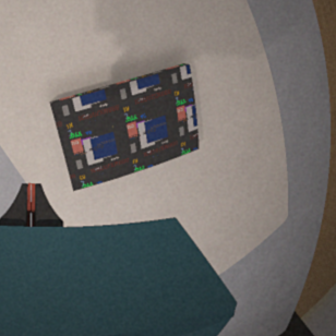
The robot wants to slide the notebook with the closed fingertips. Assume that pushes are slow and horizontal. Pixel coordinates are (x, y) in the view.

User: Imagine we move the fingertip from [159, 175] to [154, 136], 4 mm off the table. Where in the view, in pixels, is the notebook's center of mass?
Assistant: [132, 127]

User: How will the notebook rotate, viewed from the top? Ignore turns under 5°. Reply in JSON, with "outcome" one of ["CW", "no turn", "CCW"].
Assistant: {"outcome": "CCW"}
